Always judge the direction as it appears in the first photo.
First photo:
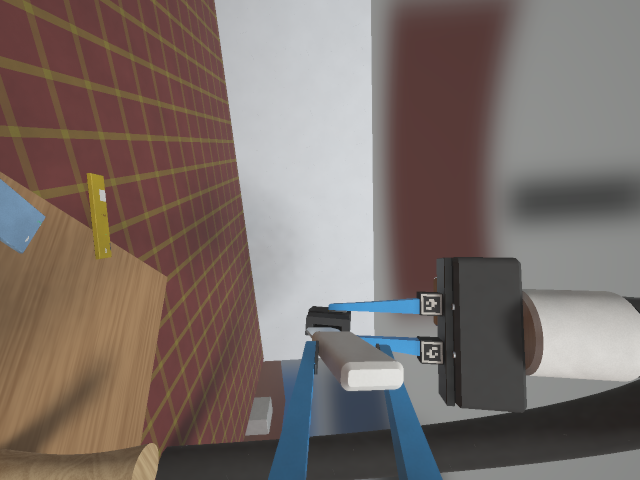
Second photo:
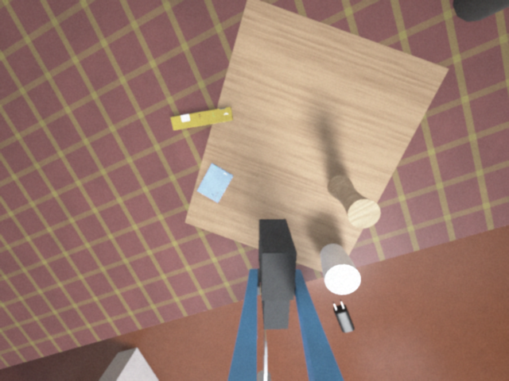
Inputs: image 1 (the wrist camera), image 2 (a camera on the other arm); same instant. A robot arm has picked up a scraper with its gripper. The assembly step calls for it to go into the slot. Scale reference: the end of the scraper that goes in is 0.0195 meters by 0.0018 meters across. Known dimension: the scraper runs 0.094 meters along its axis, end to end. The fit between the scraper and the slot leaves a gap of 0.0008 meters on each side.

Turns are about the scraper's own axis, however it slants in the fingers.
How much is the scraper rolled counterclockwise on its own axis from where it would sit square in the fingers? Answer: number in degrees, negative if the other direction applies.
0
